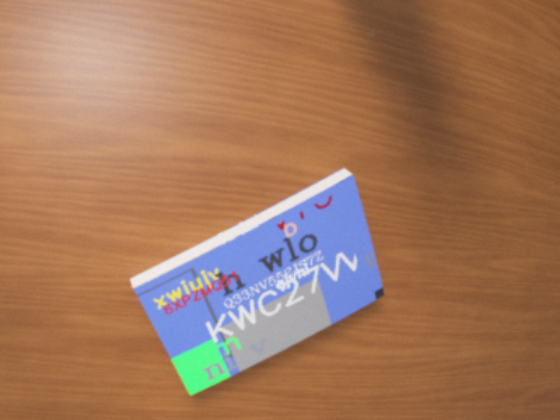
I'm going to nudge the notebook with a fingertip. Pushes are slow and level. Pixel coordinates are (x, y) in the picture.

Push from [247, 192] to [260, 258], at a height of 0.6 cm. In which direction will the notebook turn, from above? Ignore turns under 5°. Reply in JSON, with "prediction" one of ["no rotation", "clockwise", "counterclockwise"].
{"prediction": "no rotation"}

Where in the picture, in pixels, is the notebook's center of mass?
[267, 288]

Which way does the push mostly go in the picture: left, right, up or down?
down
